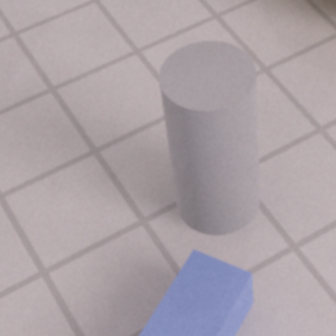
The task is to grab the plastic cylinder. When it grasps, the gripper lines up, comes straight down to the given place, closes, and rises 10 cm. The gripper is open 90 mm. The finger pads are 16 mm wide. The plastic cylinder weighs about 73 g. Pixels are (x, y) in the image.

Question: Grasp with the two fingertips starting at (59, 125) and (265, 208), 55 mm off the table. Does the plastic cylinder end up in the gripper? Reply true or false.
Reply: false
